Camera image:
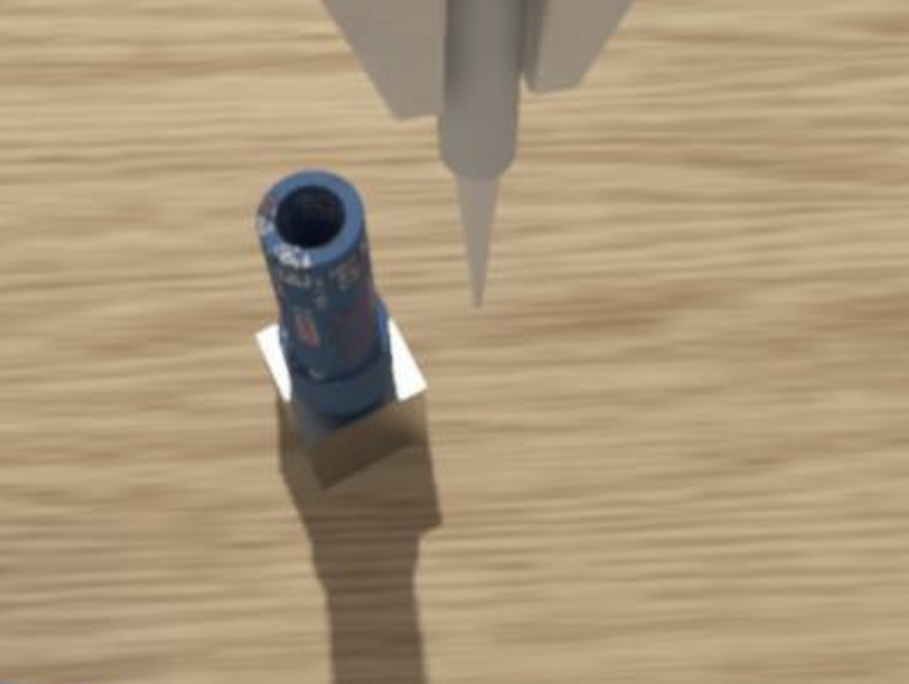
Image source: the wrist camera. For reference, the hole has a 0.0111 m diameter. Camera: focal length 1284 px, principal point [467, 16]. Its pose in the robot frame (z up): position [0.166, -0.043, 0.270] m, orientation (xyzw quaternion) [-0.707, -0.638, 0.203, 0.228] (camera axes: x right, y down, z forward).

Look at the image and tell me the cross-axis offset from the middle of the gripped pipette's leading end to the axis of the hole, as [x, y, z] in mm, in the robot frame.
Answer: [-21.9, -23.5, 0.0]
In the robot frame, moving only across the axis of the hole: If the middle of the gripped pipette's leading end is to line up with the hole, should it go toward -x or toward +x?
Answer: -x
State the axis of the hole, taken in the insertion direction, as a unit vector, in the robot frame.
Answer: [0.00, 0.00, -1.00]
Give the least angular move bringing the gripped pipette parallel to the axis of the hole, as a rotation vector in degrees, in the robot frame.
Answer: [-1, -1, 0]
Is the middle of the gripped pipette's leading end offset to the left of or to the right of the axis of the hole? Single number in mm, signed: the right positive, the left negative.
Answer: 22.9
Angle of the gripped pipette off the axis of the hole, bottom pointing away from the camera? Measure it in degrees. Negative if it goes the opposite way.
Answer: 0.6
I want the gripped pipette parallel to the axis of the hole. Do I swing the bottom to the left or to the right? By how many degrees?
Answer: Left, 0.7°
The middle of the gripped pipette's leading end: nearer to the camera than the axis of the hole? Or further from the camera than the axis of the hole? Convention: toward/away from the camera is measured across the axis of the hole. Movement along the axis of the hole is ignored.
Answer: Nearer
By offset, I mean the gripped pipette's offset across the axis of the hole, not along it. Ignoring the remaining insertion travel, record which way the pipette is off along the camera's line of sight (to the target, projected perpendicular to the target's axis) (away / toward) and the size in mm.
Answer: Toward, 22.5 mm
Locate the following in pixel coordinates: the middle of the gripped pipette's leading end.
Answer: [477, 304]
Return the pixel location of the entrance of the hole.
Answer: [310, 216]
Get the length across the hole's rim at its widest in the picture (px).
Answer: 73 px
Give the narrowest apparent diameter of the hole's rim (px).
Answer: 64 px
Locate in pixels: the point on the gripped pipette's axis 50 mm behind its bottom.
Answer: [477, 122]
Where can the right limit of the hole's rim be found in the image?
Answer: [345, 212]
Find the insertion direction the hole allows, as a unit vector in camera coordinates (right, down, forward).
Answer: [0.00, 0.58, 0.81]
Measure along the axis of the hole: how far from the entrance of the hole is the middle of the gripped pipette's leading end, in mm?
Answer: 11.8 mm
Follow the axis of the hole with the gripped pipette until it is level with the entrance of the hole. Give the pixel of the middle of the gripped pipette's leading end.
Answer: [476, 336]
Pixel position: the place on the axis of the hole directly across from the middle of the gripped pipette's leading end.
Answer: [302, 180]
